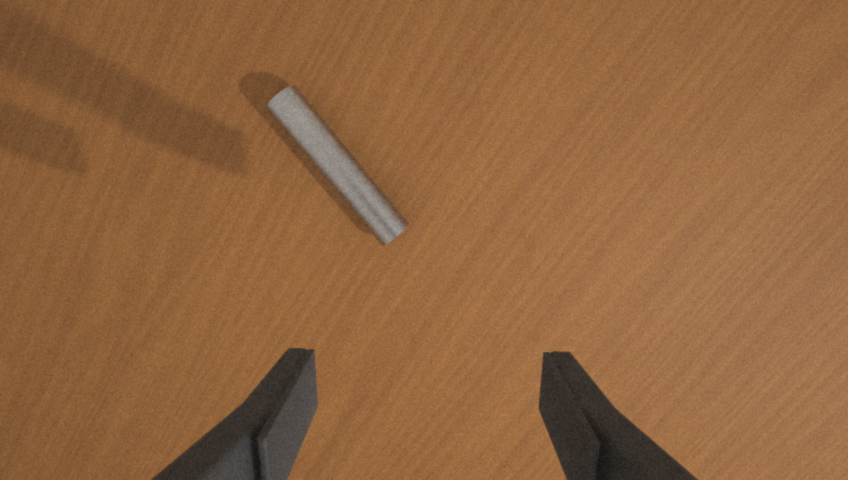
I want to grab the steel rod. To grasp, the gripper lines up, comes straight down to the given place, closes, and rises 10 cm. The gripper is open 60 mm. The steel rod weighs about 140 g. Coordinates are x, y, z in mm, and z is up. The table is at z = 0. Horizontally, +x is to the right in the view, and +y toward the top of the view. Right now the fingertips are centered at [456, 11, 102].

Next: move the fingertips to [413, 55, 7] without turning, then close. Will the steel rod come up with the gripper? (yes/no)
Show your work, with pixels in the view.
Open fingertips: [274, 178] and [401, 179]
Their height above the table: 7 mm
Way in: clear.
The fingers overlap it by 10 mm from their tips.
Width at the pads: 31 mm
Once gripped, the pads press on it head-on.
Weight: about 140 g
Center of mass: [340, 168], 6 mm horizontally from the middle of where it's gripped
The pads can hold that.
Answer: yes
